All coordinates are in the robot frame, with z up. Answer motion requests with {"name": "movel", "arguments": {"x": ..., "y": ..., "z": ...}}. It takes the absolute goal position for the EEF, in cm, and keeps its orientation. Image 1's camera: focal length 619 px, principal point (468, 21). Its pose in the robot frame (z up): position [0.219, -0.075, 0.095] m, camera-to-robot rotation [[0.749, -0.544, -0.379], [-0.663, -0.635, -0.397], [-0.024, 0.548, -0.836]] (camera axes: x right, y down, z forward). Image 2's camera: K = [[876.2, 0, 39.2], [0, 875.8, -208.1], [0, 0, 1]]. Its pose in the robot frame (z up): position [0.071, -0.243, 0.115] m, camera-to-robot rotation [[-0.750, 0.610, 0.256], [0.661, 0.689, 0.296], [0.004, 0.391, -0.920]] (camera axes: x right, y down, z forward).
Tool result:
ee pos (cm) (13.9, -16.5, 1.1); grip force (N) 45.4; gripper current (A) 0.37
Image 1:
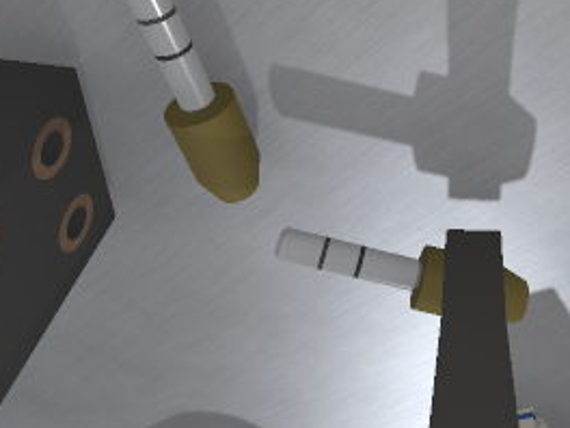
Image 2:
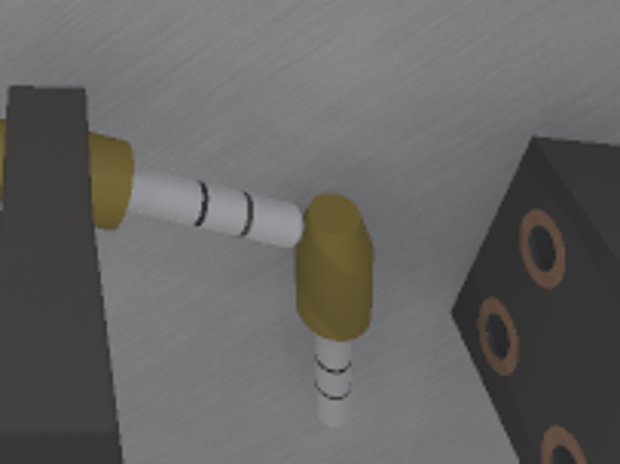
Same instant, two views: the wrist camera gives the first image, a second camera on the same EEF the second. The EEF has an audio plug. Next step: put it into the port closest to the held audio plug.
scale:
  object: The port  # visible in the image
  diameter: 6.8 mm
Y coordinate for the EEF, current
-16.5 cm
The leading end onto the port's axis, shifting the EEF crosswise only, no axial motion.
{"name": "movel", "arguments": {"x": 13.9, "y": -16.5, "z": 1.1}}
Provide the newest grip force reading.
45.4 N
